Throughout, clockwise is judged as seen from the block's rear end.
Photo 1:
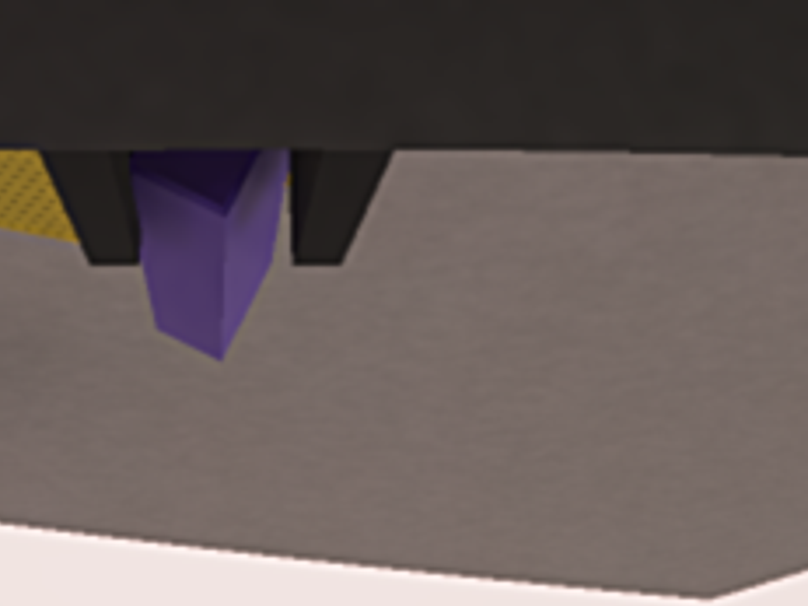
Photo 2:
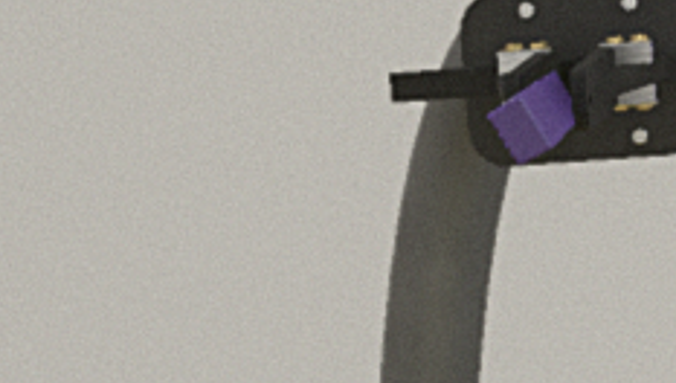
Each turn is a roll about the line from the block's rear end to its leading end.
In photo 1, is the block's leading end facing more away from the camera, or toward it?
Away

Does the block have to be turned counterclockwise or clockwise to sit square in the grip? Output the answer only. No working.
Counterclockwise
